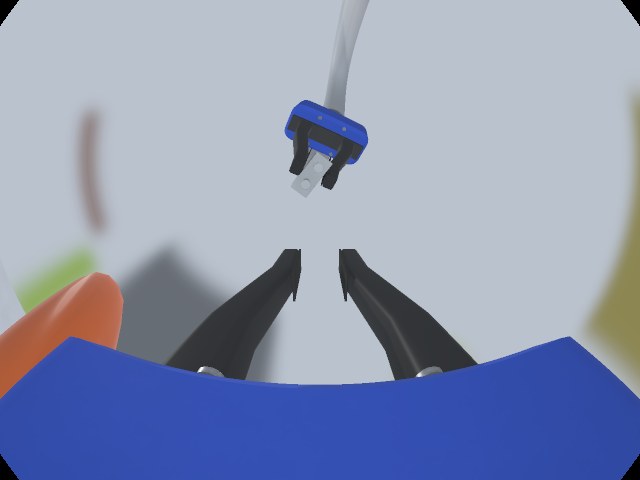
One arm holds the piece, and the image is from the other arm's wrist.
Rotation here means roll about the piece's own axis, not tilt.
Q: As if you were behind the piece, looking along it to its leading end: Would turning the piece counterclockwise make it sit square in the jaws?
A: No
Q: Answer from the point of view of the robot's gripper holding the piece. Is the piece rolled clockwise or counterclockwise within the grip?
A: Counterclockwise
